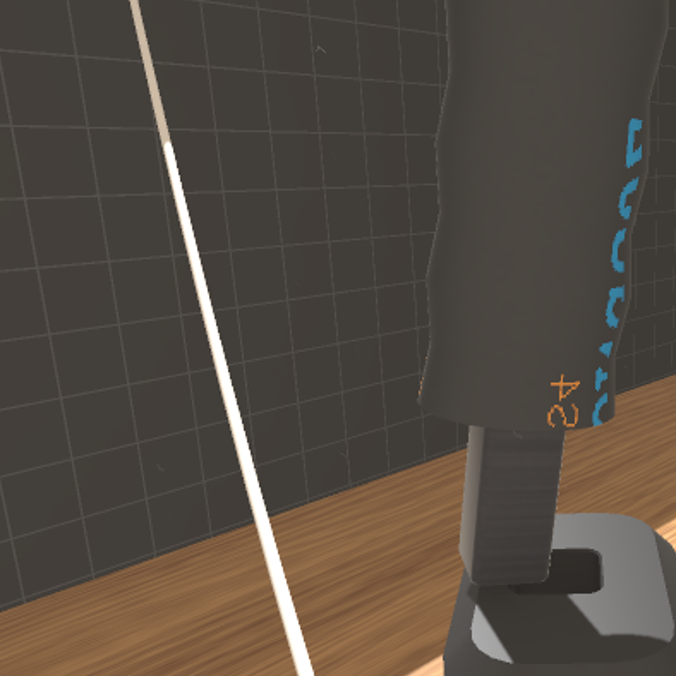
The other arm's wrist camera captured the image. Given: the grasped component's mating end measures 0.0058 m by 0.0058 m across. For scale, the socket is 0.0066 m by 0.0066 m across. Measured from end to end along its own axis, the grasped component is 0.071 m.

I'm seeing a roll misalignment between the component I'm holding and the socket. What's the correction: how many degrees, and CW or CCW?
18° CW
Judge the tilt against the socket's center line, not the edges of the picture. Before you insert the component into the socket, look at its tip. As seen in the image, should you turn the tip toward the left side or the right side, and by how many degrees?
The right side, 7 degrees
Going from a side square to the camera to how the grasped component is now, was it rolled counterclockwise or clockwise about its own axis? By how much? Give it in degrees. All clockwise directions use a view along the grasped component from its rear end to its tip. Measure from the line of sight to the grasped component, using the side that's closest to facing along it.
counterclockwise, 16 deg
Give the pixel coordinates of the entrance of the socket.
(556, 570)
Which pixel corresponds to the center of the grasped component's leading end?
(502, 565)
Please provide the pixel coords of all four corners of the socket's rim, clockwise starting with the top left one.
(515, 550), (599, 549), (602, 592), (509, 593)
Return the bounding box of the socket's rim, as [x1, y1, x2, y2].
[509, 549, 602, 593]
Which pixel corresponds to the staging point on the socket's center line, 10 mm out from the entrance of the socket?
(554, 444)
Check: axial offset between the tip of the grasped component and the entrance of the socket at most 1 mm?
yes
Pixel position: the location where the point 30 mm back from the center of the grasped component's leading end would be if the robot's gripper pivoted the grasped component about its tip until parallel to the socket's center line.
(485, 144)
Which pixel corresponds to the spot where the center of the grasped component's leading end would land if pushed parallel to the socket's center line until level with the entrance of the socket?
(502, 571)
